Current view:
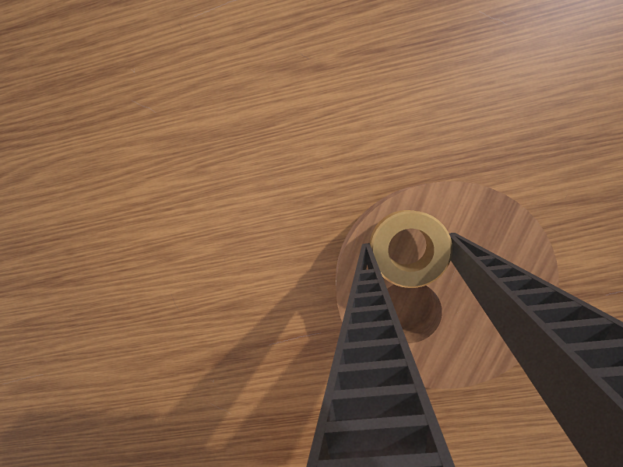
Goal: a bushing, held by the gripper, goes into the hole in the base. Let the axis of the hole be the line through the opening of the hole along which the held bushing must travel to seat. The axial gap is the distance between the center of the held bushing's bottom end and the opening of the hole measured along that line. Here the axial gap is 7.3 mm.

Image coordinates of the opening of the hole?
[408, 312]
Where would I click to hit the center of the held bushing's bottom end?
[405, 245]
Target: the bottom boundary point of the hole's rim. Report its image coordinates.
[406, 343]
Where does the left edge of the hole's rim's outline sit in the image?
[375, 311]
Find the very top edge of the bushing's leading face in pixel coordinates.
[407, 210]
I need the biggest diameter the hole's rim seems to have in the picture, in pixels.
67
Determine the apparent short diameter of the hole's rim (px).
62
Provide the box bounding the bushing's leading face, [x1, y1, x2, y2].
[369, 210, 442, 279]
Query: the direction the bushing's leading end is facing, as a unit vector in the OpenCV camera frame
[0.18, -0.10, 0.98]
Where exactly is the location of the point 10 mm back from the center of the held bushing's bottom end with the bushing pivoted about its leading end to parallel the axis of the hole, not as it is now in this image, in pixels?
[410, 248]
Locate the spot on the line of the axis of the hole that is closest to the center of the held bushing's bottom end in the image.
[412, 318]
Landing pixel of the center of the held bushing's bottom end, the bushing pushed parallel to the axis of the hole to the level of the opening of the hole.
[402, 242]
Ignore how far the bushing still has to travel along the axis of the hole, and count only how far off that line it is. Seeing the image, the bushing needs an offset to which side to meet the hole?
The right
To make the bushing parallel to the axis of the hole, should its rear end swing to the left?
No
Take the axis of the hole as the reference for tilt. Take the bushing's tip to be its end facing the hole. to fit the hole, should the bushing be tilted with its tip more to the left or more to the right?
left
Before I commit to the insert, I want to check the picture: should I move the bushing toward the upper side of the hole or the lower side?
Move it toward the lower side in the picture.
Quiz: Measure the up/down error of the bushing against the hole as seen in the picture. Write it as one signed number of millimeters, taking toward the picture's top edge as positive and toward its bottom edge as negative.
+39.1 mm
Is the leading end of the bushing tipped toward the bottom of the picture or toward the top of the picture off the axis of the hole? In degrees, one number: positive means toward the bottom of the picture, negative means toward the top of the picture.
+1.2
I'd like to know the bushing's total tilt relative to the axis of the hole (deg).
5.9
